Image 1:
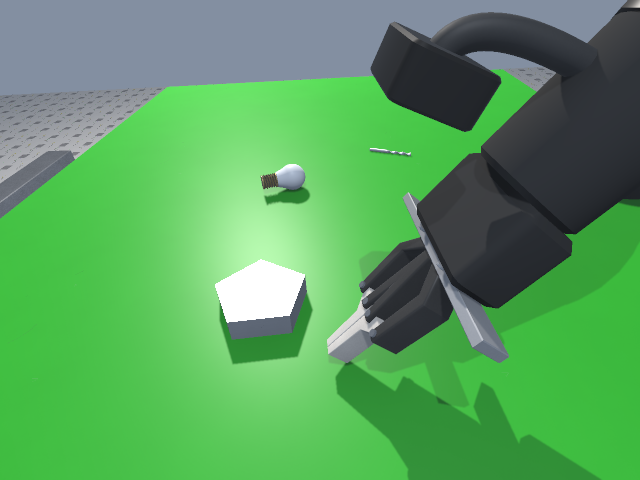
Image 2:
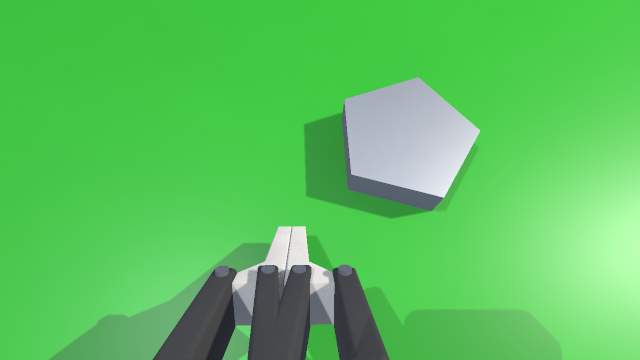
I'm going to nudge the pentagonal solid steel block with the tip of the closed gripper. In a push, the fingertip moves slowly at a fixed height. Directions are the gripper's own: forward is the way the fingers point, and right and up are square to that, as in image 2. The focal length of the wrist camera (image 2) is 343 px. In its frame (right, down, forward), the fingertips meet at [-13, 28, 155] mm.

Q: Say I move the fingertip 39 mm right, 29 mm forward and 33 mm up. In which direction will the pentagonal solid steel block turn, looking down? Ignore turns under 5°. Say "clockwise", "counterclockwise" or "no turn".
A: clockwise

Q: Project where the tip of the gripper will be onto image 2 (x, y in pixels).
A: [370, 156]
